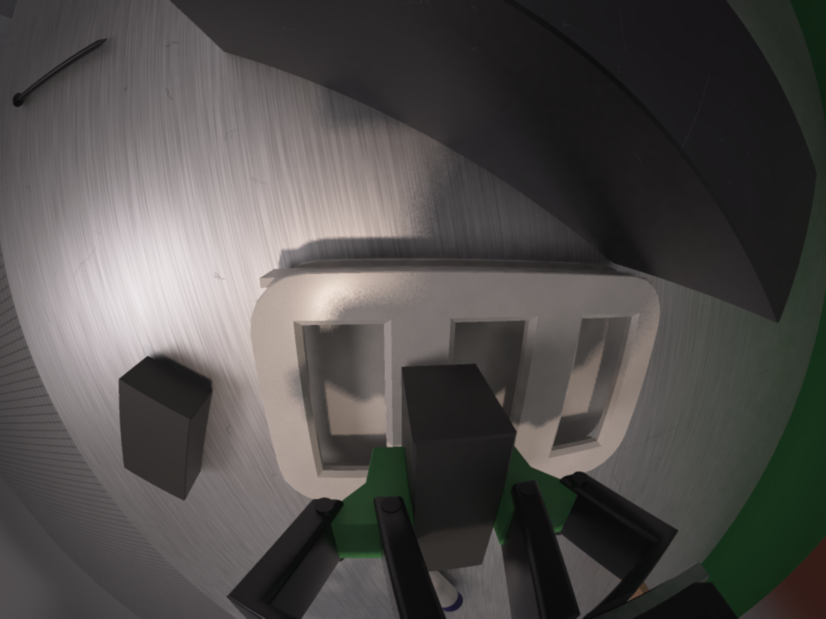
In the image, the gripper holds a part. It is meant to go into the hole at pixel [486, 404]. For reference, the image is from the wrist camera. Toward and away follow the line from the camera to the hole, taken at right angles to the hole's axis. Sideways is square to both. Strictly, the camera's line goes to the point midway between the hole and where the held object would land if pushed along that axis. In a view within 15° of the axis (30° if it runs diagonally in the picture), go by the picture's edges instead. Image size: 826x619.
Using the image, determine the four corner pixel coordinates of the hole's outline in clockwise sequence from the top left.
(456, 324), (531, 322), (506, 462), (445, 469)
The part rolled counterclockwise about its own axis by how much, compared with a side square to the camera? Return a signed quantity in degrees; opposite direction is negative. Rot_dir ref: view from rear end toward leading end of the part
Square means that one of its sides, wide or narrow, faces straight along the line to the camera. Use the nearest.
-13
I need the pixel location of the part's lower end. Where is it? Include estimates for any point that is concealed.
(435, 437)
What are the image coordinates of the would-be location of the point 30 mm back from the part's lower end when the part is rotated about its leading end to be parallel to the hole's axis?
(452, 503)
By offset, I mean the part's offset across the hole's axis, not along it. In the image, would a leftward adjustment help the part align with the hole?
No
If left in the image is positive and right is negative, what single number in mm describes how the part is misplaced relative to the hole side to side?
+20.2 mm
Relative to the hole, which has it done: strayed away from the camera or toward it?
away
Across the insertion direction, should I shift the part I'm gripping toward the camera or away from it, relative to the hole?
I should shift it toward the camera.
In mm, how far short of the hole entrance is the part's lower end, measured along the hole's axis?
1.6 mm
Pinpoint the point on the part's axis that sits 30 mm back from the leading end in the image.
(451, 503)
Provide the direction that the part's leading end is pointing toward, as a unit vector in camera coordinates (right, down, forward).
[-0.10, -0.28, 0.95]
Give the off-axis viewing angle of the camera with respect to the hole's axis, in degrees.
38 deg
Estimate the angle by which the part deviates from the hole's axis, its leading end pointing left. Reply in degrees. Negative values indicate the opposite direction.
0
